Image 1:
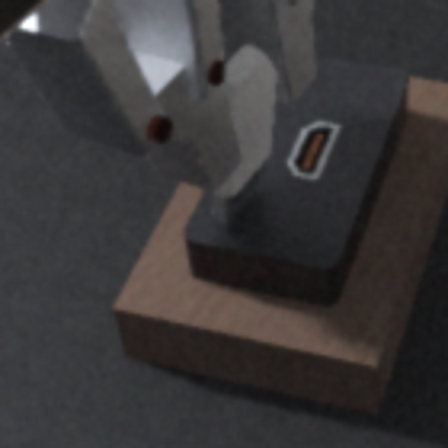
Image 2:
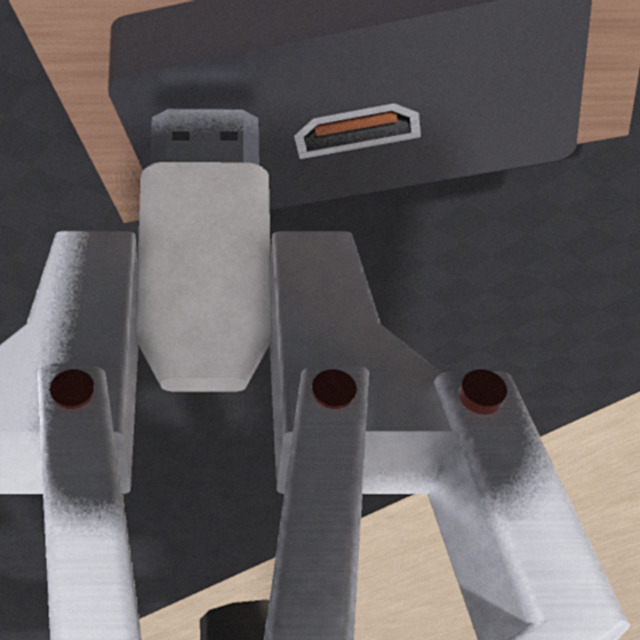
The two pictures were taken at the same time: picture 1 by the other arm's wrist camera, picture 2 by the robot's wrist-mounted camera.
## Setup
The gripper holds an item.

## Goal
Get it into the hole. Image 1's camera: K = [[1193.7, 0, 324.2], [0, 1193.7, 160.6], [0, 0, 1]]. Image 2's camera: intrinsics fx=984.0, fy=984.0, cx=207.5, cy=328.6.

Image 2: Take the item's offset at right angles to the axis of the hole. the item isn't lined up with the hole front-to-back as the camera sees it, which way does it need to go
back, away from the camera
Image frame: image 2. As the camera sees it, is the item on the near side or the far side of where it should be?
the near side
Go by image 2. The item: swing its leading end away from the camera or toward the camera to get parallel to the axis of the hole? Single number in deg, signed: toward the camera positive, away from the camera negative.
-9
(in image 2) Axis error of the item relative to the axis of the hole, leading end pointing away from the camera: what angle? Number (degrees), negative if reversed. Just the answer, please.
-9
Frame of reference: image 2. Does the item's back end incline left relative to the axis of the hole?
Yes
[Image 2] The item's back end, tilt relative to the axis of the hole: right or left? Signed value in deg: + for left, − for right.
3
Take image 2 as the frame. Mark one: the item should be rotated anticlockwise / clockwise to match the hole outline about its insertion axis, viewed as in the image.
anticlockwise
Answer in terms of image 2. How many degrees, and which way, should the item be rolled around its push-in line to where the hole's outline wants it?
14° counterclockwise.
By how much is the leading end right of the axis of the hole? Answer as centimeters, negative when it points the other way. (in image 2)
-2.0
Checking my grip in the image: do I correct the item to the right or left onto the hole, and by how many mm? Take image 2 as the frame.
Right, 20 mm
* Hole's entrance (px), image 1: [312, 149]
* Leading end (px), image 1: [235, 196]
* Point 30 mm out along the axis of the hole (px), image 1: [305, 35]
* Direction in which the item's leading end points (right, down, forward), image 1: [-0.08, 0.64, 0.76]
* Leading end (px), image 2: [205, 118]
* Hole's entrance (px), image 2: [356, 129]
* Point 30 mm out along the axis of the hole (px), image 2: [382, 312]
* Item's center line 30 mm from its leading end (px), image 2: [203, 327]
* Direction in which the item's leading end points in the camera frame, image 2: [0.00, -0.92, 0.39]
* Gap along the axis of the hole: 0.2 cm
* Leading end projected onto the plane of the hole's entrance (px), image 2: [204, 105]
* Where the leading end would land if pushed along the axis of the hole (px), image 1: [236, 204]
